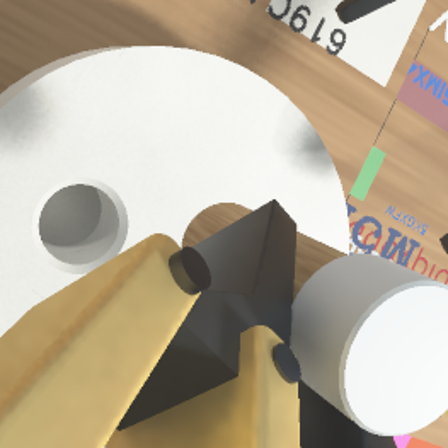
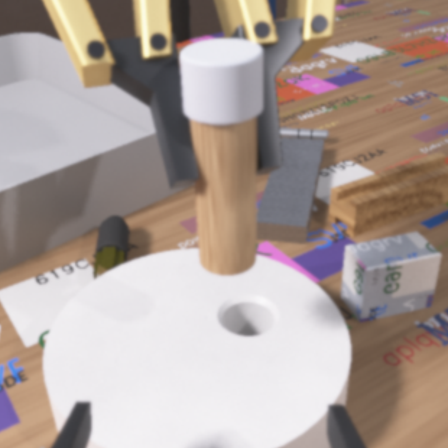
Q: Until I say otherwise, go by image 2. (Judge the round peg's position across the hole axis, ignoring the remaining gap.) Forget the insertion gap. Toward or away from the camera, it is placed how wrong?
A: Too much toward the camera

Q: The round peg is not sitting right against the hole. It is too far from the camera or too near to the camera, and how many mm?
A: Too near to the camera, by 17.6 mm.

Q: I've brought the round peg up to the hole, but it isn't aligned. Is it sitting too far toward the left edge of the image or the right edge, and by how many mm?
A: The left edge, 5.9 mm
